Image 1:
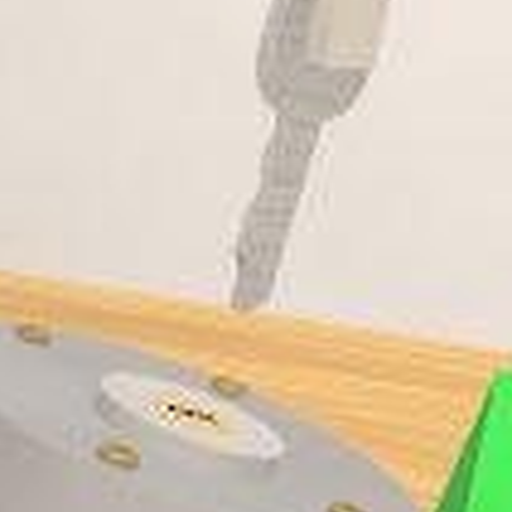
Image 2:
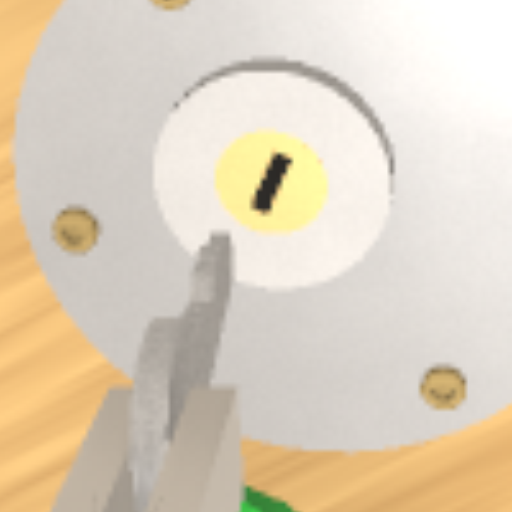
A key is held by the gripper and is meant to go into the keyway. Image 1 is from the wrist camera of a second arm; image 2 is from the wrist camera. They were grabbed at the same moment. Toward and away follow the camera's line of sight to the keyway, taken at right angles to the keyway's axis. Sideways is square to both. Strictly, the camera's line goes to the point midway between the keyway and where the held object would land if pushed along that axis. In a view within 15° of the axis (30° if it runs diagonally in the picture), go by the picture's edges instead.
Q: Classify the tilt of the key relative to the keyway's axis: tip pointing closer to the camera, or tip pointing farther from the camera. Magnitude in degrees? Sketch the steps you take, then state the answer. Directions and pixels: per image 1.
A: If it were straight, the key would be seen about 79° from end-on
It's seen about 82° from end-on
Its back end leans 82 - 79 = 3° farther from the camera, so its tip points closer to the camera
So: closer, 3°
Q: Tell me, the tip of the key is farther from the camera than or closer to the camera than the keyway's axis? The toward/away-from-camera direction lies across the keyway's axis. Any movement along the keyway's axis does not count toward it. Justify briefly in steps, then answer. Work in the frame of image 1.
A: Image 1: tip at [240, 310], keyway at [192, 413]
Image 2: tip at [221, 242], keyway at [270, 183]
Let g be the gap along the axis, d the offset away from image 1's camera, and s the offset to the right in image 1
s ≈ 1.1 mm
In image 1 it looks 17.7 mm out along the axis: 0.97 g + 0.25 d = 17.7
In image 2 it looks -2.7 mm across the axis (right is positive): 0.89 d - 0.45 s = -2.7
Solving: g = 18.9 mm, d = -2.5 mm
So: closer
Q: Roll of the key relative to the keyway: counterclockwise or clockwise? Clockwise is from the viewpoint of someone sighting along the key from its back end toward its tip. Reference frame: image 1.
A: counterclockwise
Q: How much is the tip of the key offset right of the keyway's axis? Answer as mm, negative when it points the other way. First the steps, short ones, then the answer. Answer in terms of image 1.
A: Tip at [240, 310], keyway at [192, 413]
Gap along the axis ≈ 19.0 mm
Pushed straight in, it lands at [197, 420]
Its miss has a component of 6.7 px right
Scale that way ≈ 6.37 px/mm
Offset = 6.7 / 6.37 = 1.1 mm
So: 1.1
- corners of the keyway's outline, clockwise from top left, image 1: [164, 404], [214, 417], [219, 423], [169, 410]
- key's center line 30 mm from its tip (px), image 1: [296, 124]
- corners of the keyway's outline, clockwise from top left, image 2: [274, 150], [292, 158], [267, 214], [249, 207]
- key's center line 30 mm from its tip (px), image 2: [189, 375]
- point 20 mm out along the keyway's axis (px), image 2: [241, 256]
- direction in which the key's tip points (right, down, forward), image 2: [-0.02, -0.51, 0.86]
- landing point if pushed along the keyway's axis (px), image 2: [251, 173]
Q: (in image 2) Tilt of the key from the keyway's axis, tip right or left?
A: left
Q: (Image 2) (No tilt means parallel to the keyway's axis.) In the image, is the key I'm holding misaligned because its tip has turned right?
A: No
